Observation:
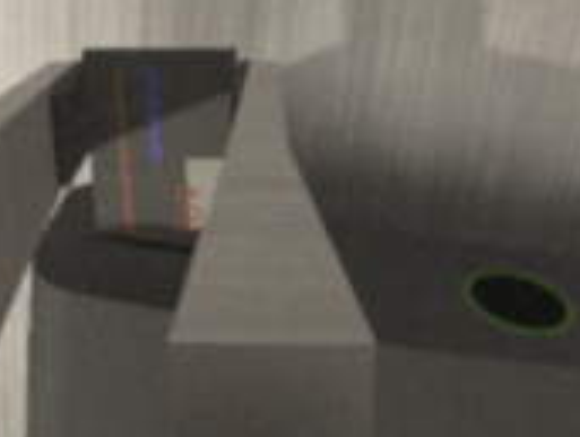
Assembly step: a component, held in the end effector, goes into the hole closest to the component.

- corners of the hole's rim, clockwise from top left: (98, 230), (233, 254), (232, 261), (95, 236)
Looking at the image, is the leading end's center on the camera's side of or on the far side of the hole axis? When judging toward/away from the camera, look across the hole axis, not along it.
camera's side
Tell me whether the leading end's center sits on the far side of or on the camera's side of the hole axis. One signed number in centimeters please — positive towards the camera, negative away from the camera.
0.77
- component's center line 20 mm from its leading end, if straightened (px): (185, 124)
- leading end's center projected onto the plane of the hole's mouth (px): (164, 268)
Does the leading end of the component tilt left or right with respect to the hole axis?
right
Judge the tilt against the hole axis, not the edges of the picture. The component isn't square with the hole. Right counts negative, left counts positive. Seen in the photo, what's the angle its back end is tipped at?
10°
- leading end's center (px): (169, 234)
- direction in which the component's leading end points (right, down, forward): [0.00, 0.95, 0.33]
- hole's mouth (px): (164, 245)
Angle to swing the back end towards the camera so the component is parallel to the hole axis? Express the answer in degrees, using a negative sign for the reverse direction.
2
